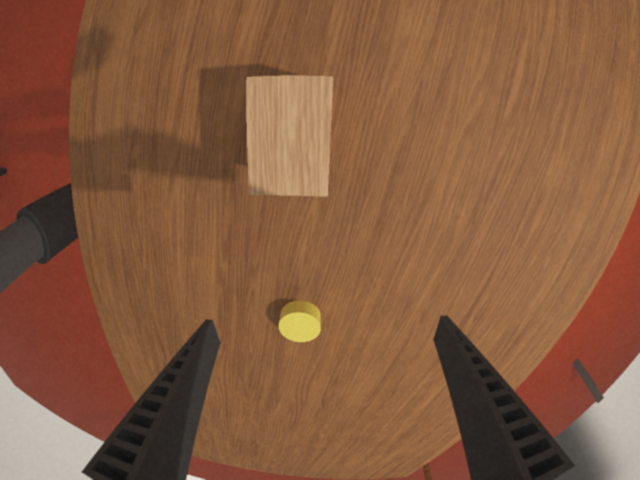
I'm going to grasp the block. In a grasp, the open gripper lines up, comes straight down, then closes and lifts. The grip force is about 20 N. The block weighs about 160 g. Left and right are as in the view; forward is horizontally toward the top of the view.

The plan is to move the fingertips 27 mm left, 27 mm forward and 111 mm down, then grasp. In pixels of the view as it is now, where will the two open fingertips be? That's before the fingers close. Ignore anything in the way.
(223, 200) and (359, 195)

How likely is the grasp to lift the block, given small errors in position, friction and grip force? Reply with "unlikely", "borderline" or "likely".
unlikely
